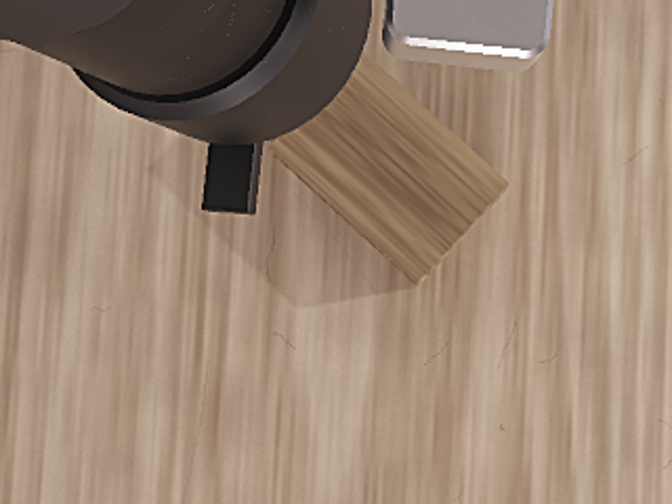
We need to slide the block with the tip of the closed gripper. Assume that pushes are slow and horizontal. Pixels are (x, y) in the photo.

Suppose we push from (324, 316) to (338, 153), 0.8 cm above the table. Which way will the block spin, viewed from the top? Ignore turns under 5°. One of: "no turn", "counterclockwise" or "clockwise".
clockwise
